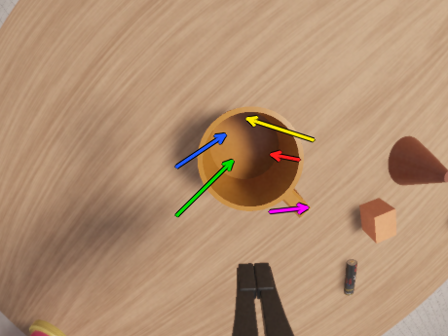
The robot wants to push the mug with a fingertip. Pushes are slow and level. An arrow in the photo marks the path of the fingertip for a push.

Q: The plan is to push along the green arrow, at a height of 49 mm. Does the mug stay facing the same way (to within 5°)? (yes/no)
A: no
